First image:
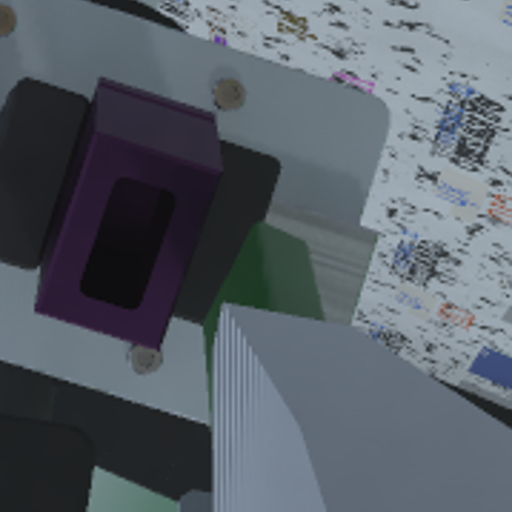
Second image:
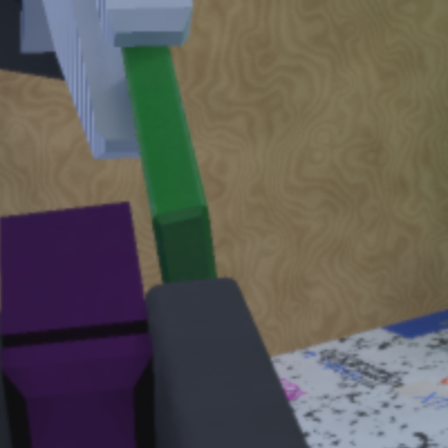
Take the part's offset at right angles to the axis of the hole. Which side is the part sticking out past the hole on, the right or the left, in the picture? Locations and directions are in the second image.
right
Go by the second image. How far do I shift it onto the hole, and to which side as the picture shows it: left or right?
12 mm to the left
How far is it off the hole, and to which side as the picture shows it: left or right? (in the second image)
12 mm to the right
